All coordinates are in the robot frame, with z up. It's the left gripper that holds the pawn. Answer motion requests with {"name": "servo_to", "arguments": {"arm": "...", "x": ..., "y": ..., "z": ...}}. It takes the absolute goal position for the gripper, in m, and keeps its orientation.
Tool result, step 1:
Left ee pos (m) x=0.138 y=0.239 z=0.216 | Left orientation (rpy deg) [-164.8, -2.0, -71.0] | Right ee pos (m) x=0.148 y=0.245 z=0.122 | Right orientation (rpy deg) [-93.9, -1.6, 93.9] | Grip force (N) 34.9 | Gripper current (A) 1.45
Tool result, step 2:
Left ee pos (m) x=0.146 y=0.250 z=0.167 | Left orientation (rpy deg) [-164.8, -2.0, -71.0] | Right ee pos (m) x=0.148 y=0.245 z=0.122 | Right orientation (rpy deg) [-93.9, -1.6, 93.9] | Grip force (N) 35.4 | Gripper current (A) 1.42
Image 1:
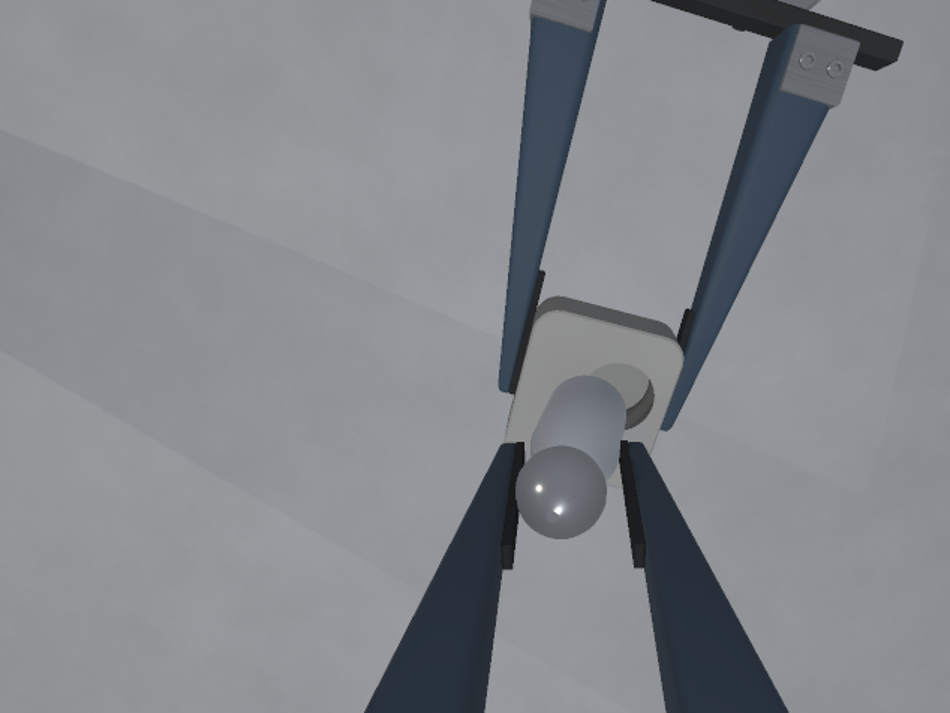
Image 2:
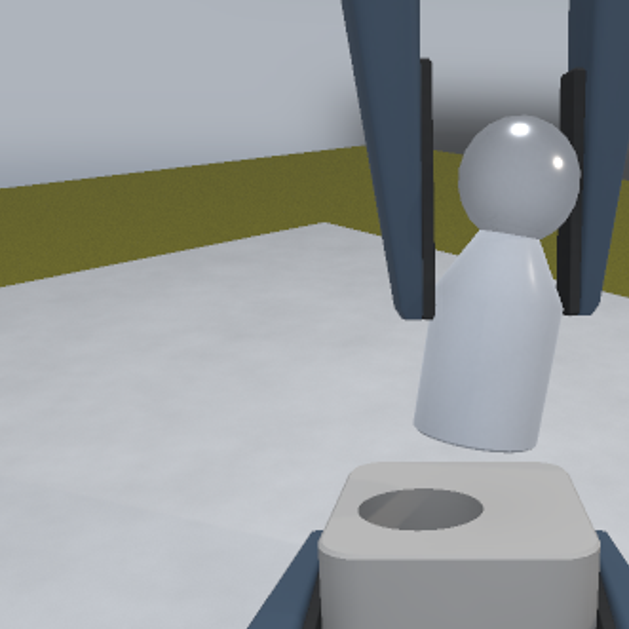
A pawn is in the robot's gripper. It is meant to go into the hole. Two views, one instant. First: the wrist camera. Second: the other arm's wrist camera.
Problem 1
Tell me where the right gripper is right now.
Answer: x=0.148 y=0.245 z=0.122
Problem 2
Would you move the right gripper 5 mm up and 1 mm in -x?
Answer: {"name": "servo_to", "arguments": {"arm": "right", "x": 0.147, "y": 0.245, "z": 0.127}}
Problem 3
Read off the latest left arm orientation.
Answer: [-164.8, -2.0, -71.0]
